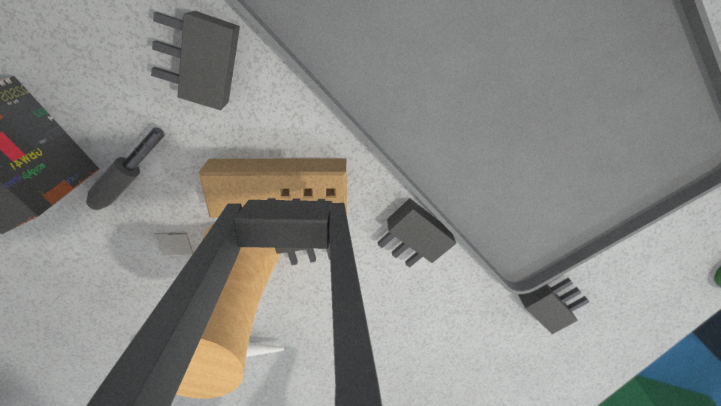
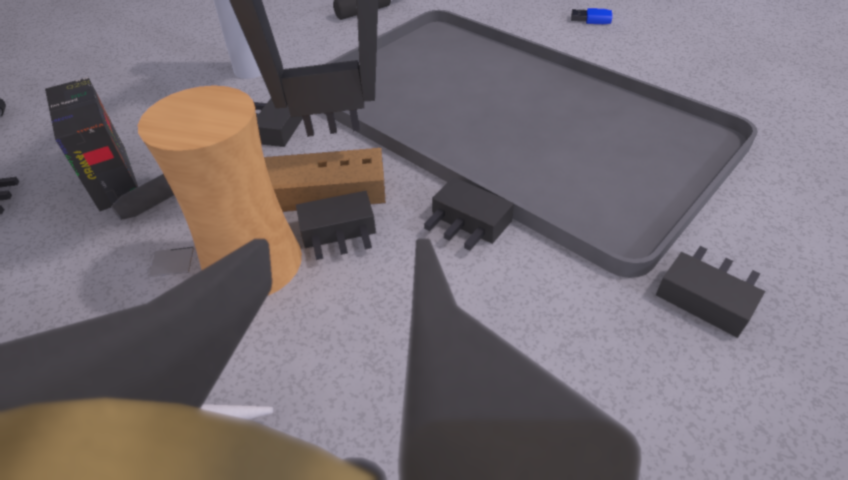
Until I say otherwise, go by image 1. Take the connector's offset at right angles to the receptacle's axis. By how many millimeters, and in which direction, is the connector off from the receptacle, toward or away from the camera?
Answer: 4 mm toward the camera
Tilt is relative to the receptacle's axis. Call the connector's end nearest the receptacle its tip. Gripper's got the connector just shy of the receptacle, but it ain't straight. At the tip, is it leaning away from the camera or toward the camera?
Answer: Away
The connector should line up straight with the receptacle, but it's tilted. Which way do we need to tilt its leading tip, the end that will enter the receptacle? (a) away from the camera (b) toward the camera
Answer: b
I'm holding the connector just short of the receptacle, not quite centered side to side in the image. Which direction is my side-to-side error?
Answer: Leftward.
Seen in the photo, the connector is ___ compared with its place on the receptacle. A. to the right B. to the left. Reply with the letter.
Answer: B
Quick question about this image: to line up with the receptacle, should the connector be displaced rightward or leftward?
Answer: It should be displaced rightward.
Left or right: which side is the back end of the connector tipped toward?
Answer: Left
